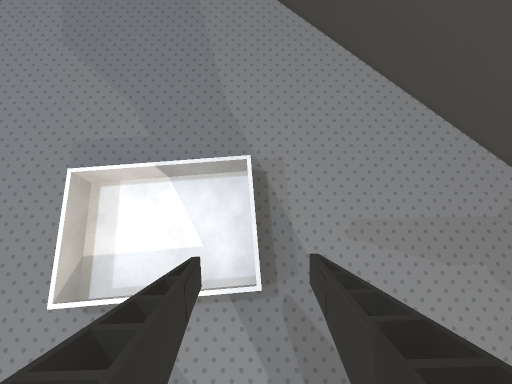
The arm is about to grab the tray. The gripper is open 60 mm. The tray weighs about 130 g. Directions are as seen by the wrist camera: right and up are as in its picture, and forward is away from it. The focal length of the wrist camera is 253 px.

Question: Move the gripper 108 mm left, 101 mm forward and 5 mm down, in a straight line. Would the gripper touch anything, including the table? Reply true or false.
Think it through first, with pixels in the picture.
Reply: Path of the gripper's tip: [255, 270] to [141, 242]
Height above the table: 121 mm to 23 mm
Nothing is in the way.
Answer: false
